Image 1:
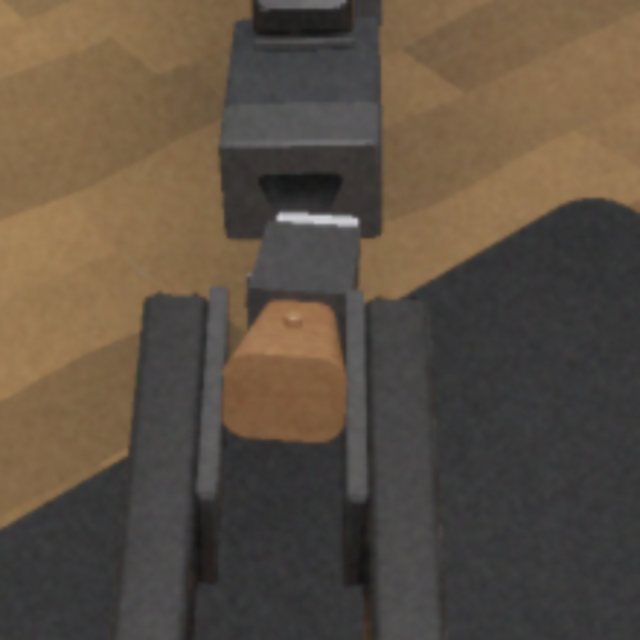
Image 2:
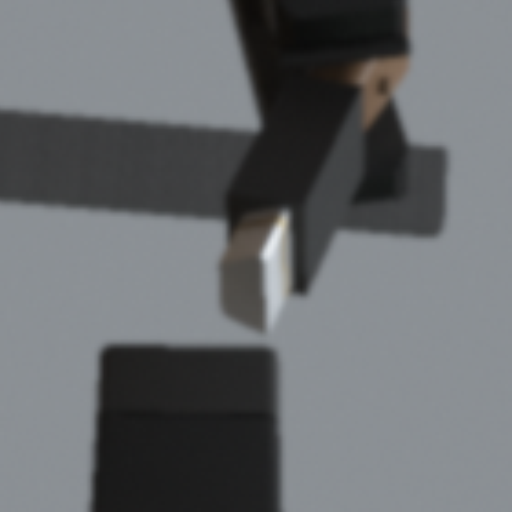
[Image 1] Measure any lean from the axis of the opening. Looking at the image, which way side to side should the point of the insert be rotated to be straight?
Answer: Left
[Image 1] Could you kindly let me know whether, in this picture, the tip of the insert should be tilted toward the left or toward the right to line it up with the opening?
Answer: The tip should be tilted toward the left.
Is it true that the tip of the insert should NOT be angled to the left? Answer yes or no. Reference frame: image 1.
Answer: no
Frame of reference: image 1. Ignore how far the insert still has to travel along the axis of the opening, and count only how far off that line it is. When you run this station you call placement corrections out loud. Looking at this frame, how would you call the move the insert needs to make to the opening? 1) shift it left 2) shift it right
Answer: 1
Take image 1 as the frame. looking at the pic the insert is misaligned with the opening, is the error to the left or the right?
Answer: to the right
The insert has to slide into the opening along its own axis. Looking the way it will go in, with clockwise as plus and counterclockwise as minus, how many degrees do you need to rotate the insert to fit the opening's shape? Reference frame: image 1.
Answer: -4°
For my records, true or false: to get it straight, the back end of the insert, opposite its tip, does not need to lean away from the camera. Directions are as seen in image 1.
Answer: False
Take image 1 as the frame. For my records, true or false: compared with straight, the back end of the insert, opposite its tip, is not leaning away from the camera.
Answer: True
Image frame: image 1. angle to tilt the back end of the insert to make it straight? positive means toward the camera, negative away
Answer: -17°
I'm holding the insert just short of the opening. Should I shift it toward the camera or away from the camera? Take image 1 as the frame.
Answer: I should shift it away from the camera.
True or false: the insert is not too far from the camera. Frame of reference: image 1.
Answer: True
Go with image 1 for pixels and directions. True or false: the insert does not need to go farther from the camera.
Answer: False
